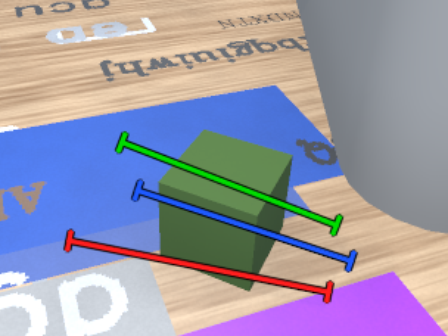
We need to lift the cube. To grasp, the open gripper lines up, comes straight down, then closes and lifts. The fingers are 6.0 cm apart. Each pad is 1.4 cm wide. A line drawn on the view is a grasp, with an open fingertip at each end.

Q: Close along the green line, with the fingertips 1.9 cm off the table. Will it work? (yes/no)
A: yes
